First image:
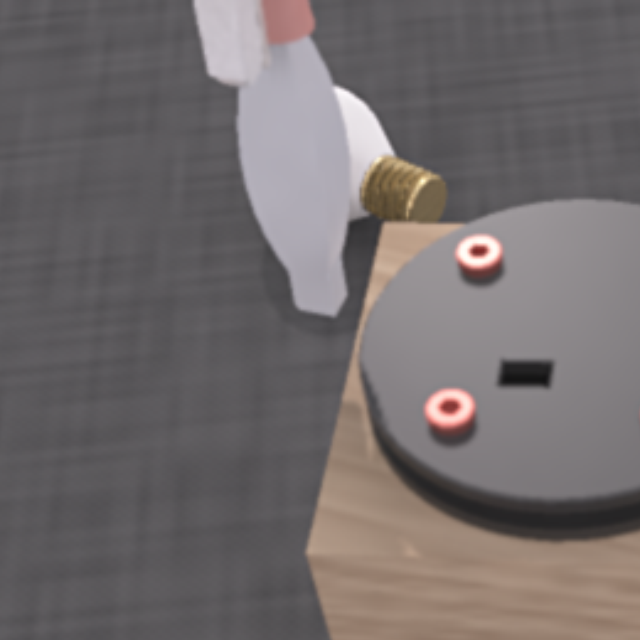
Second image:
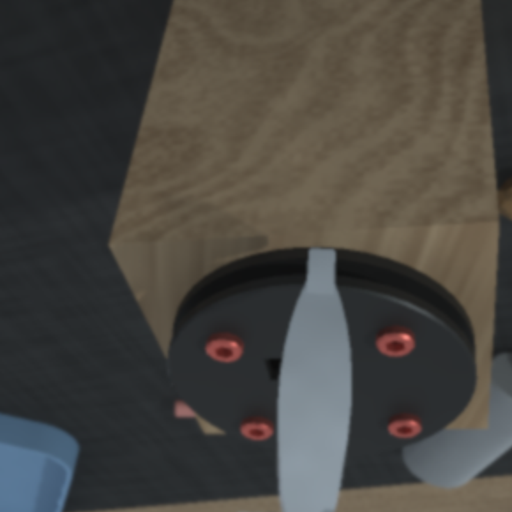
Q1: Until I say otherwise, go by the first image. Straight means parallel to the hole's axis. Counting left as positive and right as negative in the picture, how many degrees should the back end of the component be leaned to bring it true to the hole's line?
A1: 3°
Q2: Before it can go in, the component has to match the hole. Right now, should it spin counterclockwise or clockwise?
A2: counterclockwise
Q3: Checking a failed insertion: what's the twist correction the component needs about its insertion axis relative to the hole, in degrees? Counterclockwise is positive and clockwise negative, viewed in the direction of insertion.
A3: 11°
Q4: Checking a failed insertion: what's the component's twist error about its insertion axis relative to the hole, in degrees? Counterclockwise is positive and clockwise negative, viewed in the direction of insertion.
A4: -11°
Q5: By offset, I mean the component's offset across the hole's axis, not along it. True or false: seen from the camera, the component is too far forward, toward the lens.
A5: False
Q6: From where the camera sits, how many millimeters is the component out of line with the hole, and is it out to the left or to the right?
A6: 24.0 mm, to the left
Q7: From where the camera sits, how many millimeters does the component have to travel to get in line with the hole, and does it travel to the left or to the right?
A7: 24.0 mm, to the right
